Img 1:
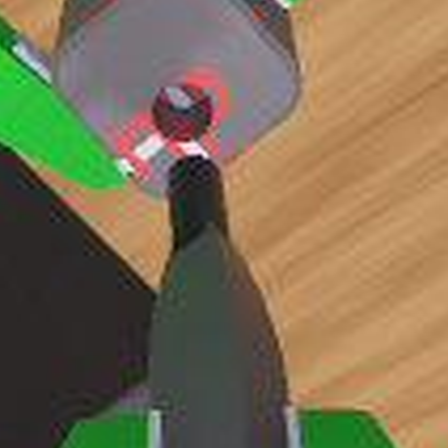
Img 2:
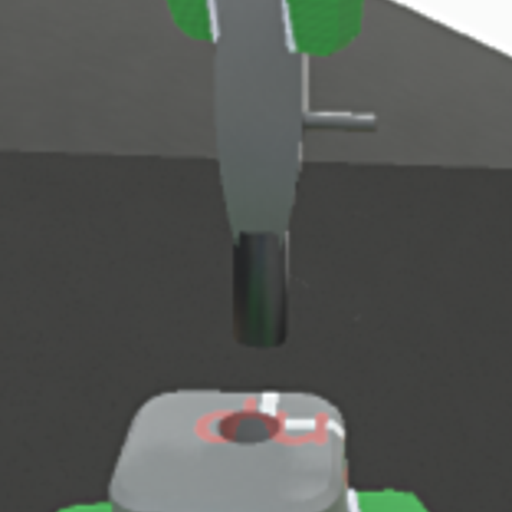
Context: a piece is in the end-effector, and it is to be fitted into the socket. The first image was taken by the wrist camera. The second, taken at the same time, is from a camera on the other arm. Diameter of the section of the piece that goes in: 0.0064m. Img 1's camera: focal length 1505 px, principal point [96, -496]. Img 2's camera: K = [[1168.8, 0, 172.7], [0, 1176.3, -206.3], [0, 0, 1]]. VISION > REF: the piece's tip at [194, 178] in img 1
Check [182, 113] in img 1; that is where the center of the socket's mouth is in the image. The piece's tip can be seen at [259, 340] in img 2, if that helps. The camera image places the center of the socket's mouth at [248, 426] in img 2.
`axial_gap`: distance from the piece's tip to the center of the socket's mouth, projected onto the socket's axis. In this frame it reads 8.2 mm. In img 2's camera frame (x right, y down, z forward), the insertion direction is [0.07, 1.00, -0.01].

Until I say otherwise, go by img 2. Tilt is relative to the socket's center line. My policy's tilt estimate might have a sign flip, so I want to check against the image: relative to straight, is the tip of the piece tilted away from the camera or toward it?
The tip is tilted toward the camera.

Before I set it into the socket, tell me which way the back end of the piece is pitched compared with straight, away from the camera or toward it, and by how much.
Away from the camera by 9°

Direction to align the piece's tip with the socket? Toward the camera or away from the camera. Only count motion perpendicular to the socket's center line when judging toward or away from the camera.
Toward

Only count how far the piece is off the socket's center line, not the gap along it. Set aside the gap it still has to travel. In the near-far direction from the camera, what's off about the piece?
It's too far from the camera.

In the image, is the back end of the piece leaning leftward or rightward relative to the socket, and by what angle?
Rightward, 5°

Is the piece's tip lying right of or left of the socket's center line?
Right

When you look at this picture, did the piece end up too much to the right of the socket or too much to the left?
right
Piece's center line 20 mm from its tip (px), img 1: [209, 309]
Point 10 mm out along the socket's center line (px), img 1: [183, 154]
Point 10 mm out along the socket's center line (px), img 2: [243, 338]
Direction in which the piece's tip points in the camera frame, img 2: [-0.02, 0.99, -0.17]
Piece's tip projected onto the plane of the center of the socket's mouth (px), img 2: [263, 410]
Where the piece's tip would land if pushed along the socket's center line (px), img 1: [193, 143]
